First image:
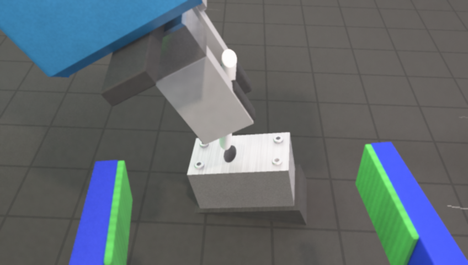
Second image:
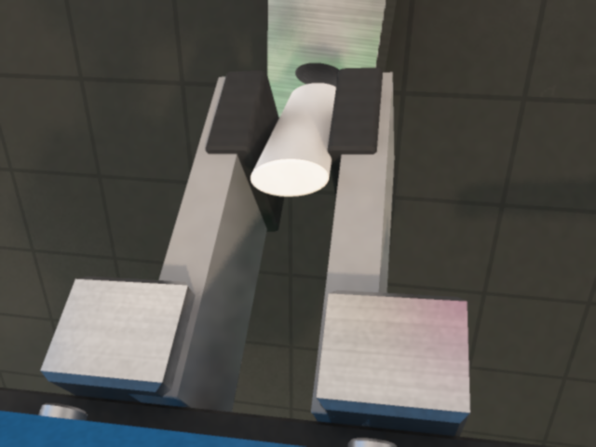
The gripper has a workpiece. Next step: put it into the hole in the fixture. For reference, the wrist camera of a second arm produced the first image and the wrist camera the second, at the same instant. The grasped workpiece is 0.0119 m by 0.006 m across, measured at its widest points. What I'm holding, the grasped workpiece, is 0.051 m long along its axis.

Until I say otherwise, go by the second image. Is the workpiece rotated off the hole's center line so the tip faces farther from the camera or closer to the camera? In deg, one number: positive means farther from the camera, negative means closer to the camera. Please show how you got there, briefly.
If it were straight, the workpiece would be seen about 29° from end-on
It's seen about 15° from end-on
Its back end leans 29 - 15 = 14° closer to the camera, so its tip points farther from the camera
Answer: 14
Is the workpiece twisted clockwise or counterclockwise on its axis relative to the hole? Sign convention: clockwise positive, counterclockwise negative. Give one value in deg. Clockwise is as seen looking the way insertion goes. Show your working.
Across its tip, its midline runs from (291, 97) to (341, 94)
Matched to the hole, that would run from (291, 93) to (341, 98)
So it's rolled about 9° counterclockwise
Answer: -9
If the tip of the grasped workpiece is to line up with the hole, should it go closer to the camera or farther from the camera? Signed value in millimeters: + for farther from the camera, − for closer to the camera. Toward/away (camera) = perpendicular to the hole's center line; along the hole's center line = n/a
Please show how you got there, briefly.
The second image: tip at (316, 95), hole at (320, 75)
The first image: tip at (225, 141), hole at (230, 153)
Let g be the gap along the axis, d the offset away from the second image's camera, and s the offset to the right in the second image
s ≈ 0.6 mm
In the second image it looks 4.6 mm out along the axis: 0.45 g + 0.89 d = 4.6
In the first image it looks 6.5 mm out along the axis: 0.73 g + 0.35 d - 0.59 s = 6.5
Solving: g = 9.1 mm, d = 0.6 mm
Answer: -0.6
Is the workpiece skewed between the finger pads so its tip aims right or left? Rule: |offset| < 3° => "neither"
Left
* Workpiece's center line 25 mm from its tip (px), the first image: (226, 103)
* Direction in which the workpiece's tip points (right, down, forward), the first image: [-0.04, 0.69, 0.73]
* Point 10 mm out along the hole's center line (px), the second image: (313, 94)
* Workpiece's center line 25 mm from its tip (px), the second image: (305, 127)
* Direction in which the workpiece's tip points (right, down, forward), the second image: [0.11, -0.46, 0.88]
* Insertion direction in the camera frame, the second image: [0.18, -0.65, 0.74]
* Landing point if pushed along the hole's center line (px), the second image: (321, 78)
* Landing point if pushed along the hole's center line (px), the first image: (228, 154)
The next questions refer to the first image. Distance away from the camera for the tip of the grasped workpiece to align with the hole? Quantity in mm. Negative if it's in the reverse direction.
0.3
